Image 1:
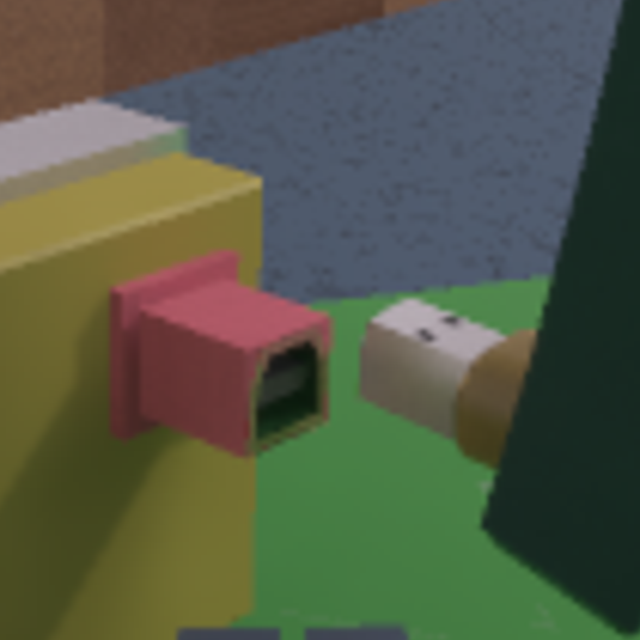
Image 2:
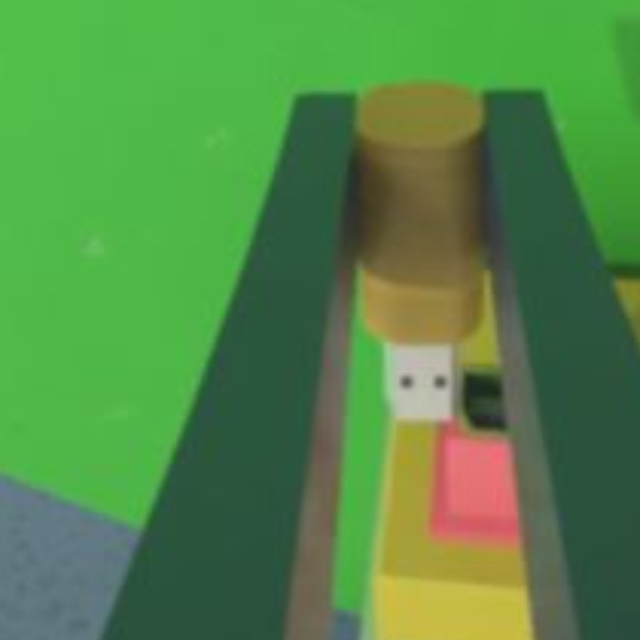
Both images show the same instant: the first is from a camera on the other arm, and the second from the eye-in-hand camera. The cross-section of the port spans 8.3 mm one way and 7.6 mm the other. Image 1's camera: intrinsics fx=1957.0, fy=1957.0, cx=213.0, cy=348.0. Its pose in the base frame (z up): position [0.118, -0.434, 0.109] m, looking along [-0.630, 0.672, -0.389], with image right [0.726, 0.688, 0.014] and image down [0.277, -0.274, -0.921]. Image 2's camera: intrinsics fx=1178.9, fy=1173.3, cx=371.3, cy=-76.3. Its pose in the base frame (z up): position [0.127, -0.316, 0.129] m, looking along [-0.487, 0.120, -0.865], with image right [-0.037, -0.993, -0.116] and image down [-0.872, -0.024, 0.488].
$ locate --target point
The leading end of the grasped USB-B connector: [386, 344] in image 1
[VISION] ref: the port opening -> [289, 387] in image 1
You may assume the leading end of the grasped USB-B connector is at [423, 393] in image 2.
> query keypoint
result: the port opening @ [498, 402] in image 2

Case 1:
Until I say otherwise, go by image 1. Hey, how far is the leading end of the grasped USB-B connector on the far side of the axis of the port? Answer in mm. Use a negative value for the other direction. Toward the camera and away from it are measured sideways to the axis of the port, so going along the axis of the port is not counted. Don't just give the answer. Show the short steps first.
Image 1: tip at [386, 344], port at [289, 387]
Image 2: tip at [423, 393], port at [498, 402]
Let g be the gap along the axis, d the offset away from image 1's camera, and s the offset downward in image 1
s ≈ -6.5 mm
In image 1 it looks 6.6 mm out along the axis: 0.8 g + 0.6 d + 0.01 s = 6.6
In image 2 it looks -8.1 mm across the axis (right is positive): -0.87 d + 0.49 s = -8.1
Solving: g = 4.1 mm, d = 5.6 mm
So: 5.6

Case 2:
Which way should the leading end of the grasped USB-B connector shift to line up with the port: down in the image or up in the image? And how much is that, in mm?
Down, 6.5 mm

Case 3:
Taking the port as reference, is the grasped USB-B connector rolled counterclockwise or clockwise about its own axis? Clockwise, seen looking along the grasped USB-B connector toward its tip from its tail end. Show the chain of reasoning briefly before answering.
Across its tip, its midline runs from [384, 380] to [387, 307]
Matched to the port, that would run from [382, 381] to [390, 306]
So it's rolled about 5° counterclockwise
So: Counterclockwise

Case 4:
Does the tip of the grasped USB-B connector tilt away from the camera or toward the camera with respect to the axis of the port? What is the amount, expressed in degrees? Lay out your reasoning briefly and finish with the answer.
If it were straight, the grasped USB-B connector would be seen about 56° from end-on
It's seen about 57° from end-on
Its tail end leans 57 - 56 = 1° away from the camera, so its tip points toward the camera
So: Toward, 1°
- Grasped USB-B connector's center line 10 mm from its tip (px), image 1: [477, 382]
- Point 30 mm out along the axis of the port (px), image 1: [579, 499]
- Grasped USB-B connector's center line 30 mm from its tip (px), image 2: [421, 171]
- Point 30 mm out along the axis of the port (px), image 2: [503, 198]
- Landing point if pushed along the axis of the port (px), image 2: [424, 419]
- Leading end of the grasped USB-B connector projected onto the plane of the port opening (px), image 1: [350, 331]

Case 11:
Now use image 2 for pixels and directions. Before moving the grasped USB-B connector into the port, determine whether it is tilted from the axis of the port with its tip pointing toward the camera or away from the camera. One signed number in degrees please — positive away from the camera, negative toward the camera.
-3

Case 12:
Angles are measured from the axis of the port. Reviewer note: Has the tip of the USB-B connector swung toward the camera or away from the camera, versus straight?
The tip has swung 3° toward the camera.
